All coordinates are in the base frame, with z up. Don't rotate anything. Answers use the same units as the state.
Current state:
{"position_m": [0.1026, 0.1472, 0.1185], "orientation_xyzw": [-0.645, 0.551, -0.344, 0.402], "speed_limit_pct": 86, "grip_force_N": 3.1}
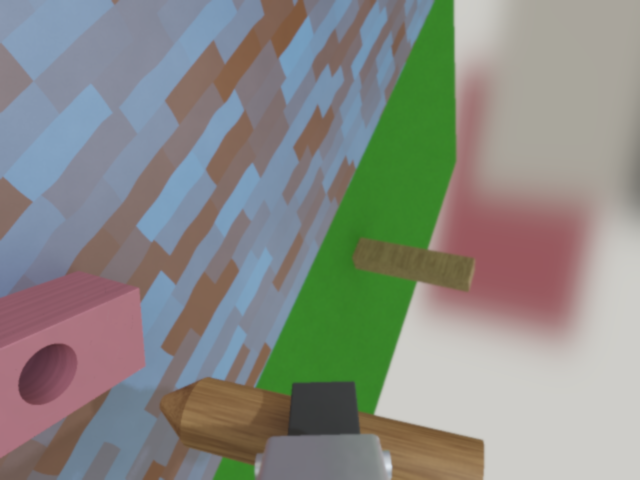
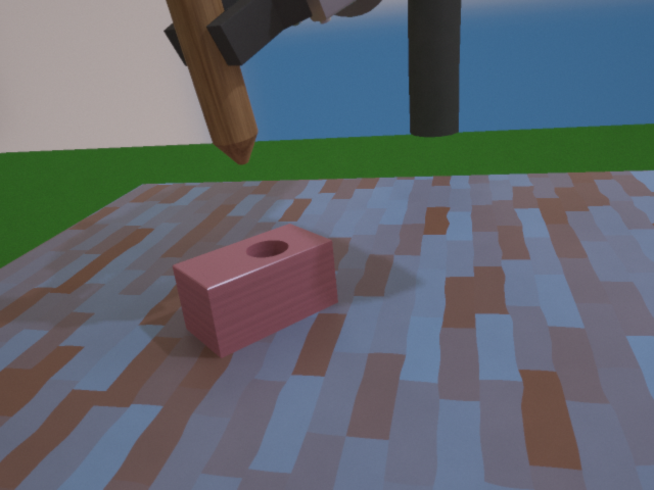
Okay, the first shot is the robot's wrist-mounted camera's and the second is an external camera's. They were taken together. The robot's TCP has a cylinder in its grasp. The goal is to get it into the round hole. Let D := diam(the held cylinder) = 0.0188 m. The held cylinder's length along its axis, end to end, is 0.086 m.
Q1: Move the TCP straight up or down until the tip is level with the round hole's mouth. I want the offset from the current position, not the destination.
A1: [0.0000, 0.0000, -0.0405]
